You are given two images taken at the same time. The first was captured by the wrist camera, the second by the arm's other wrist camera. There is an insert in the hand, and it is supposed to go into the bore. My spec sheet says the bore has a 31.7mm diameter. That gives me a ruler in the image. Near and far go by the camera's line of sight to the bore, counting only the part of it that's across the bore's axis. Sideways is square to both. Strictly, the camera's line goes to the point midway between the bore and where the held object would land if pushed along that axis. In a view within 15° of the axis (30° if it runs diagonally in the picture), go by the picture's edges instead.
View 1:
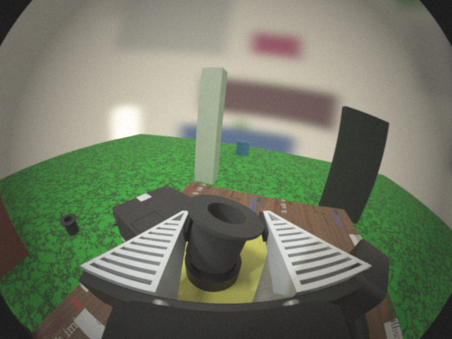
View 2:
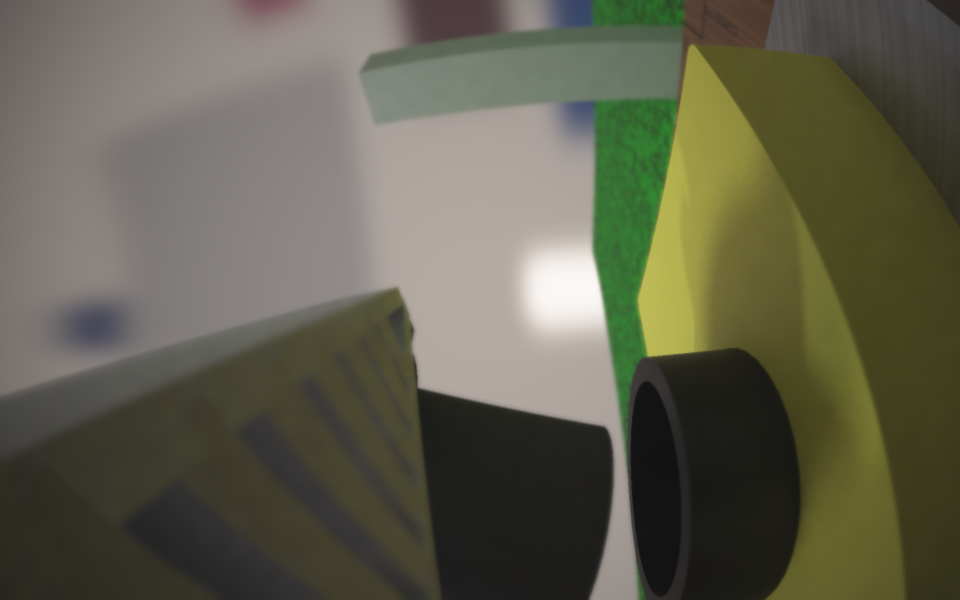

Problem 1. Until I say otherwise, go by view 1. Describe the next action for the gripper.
Swing the insert's tail end 13° left and 8° closer to the camera, pivoting on its leading end. Move the insert 2 mm right and 5 mm farther from the camera. Then slide it straight in.
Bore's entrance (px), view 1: (213,259)
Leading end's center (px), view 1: (210,254)
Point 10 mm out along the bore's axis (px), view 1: (214,249)
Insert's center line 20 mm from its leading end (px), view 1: (220,229)
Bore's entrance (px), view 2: (650,489)
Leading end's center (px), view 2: (578,532)
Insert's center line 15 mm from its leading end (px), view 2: (473,512)
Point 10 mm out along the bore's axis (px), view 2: (581,496)
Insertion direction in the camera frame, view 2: [0.99, -0.07, -0.13]
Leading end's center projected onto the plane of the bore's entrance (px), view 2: (654,524)
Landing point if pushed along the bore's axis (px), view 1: (210,264)

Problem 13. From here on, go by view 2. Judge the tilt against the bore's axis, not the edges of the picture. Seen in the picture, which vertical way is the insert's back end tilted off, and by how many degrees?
Up, 13°

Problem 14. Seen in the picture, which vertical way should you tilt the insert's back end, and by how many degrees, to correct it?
Down, 13°
